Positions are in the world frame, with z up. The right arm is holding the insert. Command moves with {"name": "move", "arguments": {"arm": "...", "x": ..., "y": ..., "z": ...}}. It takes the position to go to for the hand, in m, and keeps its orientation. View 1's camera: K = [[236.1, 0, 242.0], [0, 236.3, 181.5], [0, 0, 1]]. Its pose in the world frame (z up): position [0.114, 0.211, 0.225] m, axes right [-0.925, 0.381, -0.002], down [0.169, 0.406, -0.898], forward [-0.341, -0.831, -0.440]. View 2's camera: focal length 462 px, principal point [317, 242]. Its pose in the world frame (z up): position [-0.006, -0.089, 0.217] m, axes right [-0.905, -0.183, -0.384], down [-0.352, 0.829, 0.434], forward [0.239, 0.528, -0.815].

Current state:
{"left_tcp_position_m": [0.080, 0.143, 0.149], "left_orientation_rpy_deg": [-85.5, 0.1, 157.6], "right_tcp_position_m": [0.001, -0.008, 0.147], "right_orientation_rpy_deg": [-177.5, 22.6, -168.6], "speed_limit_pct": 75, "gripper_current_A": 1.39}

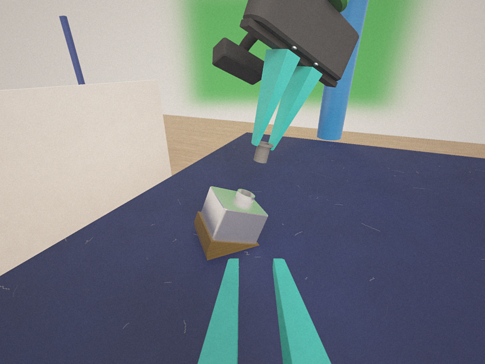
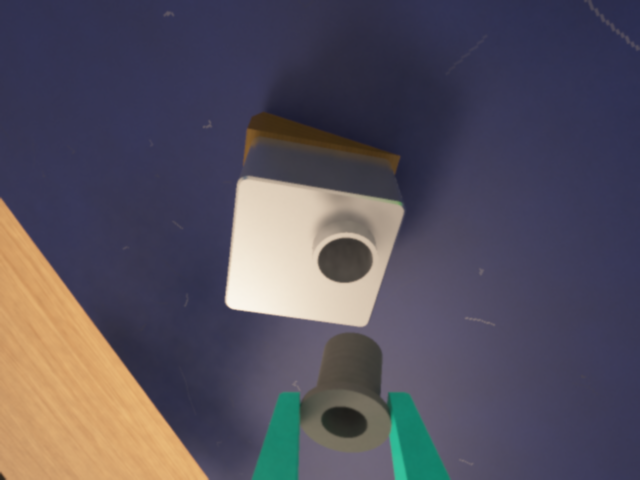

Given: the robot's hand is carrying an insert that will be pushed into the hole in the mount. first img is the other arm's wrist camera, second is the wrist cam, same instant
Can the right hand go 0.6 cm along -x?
{"name": "move", "arguments": {"arm": "right", "x": -0.005, "y": -0.008, "z": 0.147}}
